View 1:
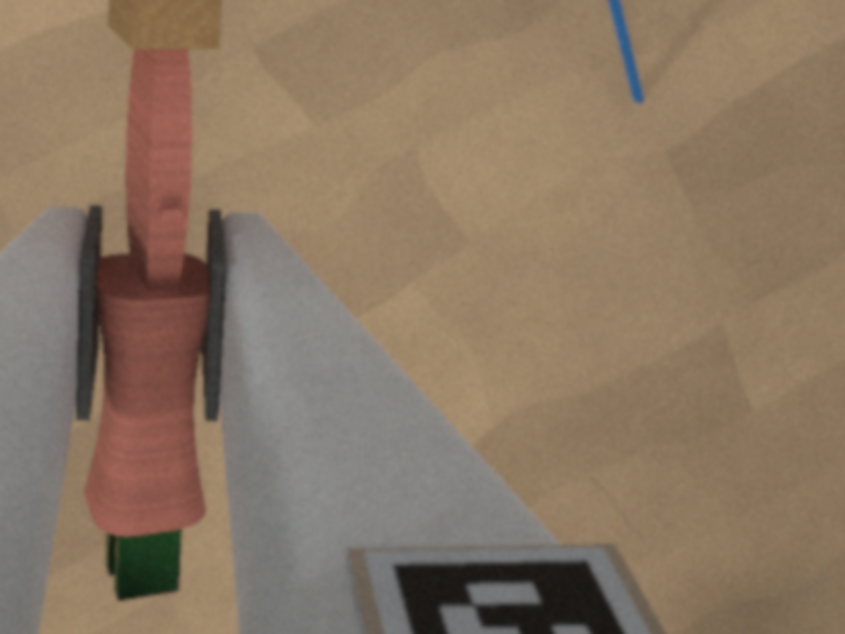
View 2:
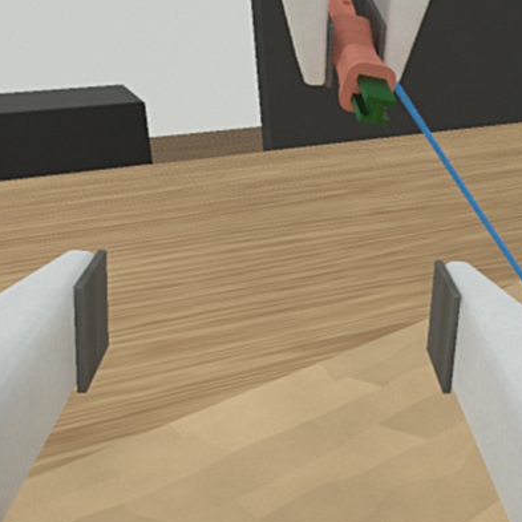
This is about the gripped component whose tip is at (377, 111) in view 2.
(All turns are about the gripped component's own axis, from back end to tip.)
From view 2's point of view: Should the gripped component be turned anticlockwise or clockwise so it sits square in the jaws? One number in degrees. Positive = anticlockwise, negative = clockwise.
13.6

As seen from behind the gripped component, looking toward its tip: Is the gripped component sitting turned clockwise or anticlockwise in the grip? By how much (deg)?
Anticlockwise, 13.6°

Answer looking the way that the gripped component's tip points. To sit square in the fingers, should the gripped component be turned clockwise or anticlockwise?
Clockwise
